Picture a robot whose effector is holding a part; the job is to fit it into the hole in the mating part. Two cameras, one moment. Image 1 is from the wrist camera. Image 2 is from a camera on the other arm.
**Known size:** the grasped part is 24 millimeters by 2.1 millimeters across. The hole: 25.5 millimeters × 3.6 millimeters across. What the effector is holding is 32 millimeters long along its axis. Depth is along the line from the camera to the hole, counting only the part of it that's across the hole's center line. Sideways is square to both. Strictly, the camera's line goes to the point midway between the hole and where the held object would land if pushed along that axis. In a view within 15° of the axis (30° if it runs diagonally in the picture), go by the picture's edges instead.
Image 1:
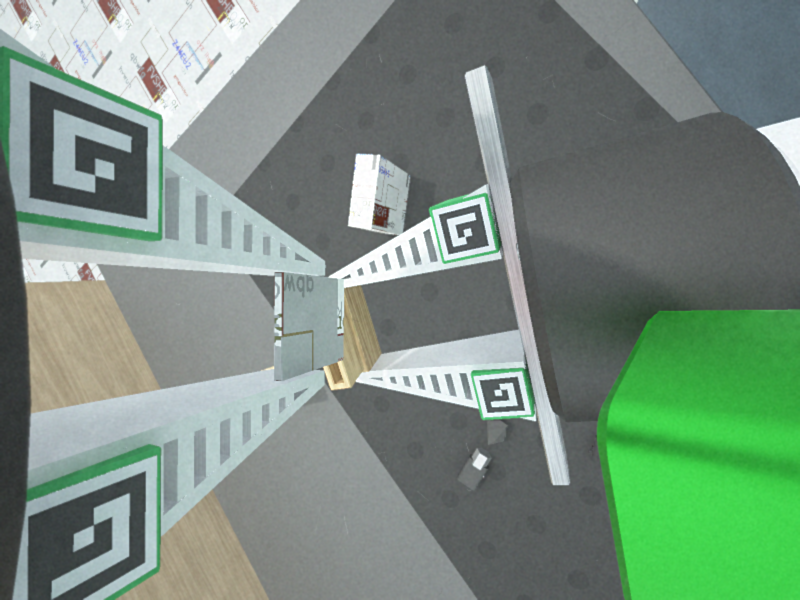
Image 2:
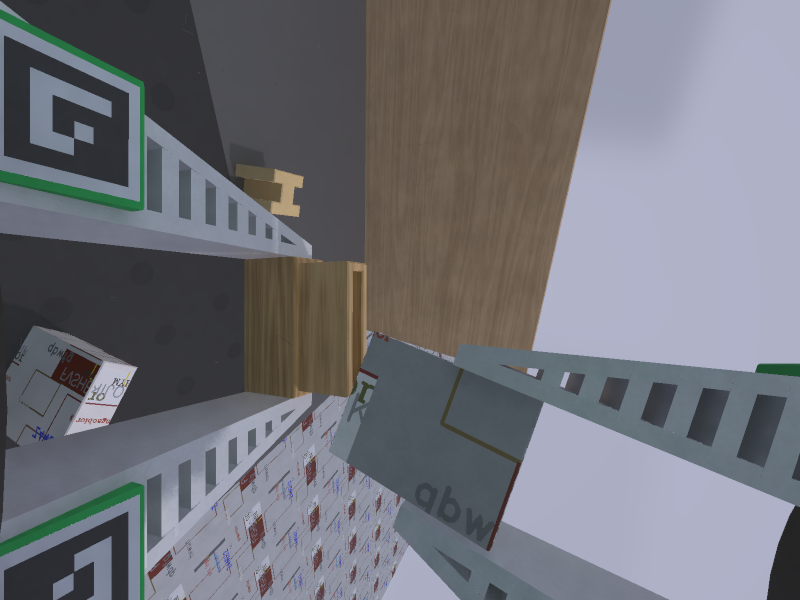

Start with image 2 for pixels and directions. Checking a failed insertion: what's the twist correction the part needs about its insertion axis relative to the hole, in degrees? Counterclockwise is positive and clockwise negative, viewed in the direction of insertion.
12°
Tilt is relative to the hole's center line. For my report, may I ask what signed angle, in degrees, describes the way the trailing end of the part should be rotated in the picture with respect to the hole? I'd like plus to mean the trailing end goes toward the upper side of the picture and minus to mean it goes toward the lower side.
+17°
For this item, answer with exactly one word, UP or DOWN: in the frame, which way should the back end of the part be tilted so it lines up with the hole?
UP
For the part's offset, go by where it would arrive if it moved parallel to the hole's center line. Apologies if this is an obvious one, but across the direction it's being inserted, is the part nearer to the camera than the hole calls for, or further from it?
nearer
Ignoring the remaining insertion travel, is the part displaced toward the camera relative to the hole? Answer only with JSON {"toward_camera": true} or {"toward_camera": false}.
{"toward_camera": true}
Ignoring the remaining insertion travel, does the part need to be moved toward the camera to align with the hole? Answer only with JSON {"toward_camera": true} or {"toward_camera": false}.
{"toward_camera": false}
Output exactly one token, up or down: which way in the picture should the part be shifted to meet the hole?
up
